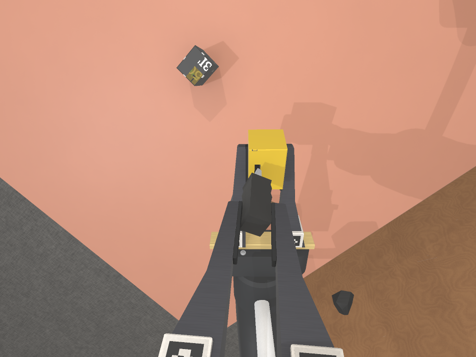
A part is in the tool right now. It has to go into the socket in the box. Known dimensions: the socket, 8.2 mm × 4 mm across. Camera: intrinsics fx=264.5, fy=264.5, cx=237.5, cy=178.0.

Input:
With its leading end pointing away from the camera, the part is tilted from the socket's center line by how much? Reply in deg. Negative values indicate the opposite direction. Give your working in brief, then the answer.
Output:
If it were straight, the part would be seen about 38° from end-on
It's seen about 38° from end-on
Its back end leans 38 - 38 = 0°
So: 0
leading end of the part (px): (257,170)
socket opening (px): (257,169)
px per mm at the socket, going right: 1.4
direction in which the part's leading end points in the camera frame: [0.08, -0.65, 0.76]
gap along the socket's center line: 0.2 mm
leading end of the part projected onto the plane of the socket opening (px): (257,169)
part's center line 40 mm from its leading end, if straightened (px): (260,212)
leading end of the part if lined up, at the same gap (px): (257,169)
